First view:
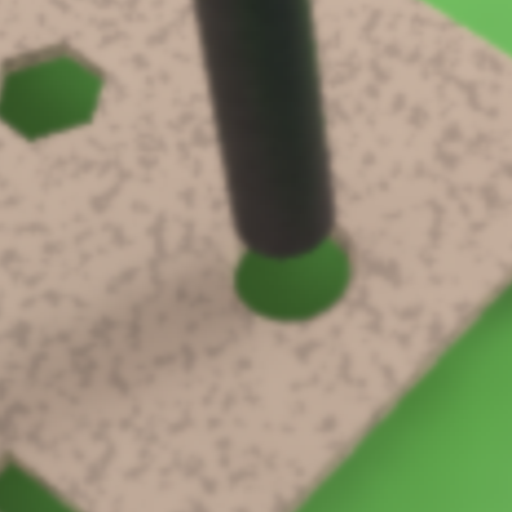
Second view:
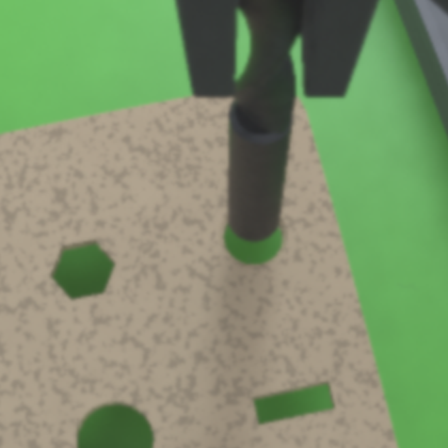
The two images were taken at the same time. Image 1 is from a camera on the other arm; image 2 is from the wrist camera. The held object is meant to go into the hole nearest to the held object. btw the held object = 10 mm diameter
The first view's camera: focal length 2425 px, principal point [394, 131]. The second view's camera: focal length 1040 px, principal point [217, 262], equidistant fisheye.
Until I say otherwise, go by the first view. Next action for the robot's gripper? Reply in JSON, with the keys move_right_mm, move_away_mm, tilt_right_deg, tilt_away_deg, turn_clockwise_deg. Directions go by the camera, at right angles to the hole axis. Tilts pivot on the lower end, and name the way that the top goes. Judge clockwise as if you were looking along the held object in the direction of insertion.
{"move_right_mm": -0.1, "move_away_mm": -0.3, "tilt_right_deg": 0, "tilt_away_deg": 0, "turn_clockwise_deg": 0}

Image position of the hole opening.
[290, 265]

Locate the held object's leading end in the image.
[285, 220]

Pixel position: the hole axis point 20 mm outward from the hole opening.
[272, 145]

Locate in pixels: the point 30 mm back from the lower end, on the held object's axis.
[255, 21]

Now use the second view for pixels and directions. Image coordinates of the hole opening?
[253, 235]

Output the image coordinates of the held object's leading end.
[253, 219]

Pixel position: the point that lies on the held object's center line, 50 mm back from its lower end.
[263, 84]

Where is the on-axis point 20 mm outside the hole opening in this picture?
[257, 192]

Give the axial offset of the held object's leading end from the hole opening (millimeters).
7 mm

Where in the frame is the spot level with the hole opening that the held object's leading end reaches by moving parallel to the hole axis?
[252, 234]

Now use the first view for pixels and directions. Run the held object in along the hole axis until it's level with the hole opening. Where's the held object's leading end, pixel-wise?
[291, 263]
